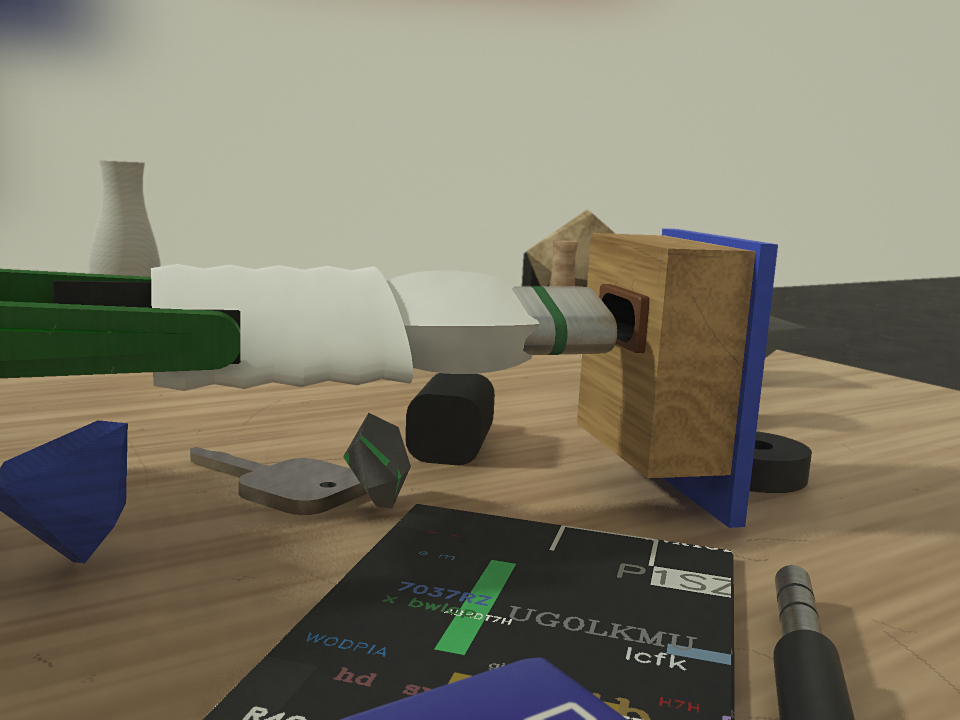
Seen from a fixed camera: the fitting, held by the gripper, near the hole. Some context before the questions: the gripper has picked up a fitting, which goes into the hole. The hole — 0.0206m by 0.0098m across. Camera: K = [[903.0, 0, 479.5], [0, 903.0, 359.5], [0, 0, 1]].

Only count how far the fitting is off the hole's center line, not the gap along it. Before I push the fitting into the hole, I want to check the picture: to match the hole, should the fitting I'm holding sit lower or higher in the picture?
higher
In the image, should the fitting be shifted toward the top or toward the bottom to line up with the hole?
Toward the top
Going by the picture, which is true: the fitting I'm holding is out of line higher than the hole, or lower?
lower
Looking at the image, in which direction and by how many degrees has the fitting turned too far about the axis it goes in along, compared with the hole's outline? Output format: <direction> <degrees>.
clockwise 22
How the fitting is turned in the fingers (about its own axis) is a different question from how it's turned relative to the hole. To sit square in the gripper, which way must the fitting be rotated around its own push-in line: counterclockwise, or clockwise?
It must be rotated counterclockwise, by 22 degrees.
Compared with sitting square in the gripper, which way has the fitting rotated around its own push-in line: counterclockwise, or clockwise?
It has rotated clockwise, by 22 degrees.
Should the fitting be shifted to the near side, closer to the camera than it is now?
No
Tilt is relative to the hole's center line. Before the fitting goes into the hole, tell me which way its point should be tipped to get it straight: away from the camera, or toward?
Toward
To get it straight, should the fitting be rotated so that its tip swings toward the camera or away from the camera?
Toward the camera
